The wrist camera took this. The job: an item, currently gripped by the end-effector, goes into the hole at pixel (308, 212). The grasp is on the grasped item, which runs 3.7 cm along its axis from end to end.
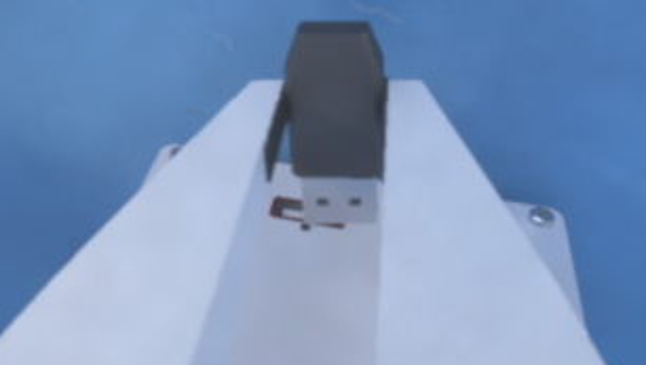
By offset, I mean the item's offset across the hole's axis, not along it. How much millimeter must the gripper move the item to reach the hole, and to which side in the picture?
6 mm to the left
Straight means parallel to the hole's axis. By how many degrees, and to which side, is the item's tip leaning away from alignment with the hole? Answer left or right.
10 degrees, right
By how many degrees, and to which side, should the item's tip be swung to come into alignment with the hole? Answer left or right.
10 degrees, left
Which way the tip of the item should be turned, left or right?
It should be turned to the left.
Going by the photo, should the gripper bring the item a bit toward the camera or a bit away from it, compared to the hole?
A bit away from the camera, 15 mm.
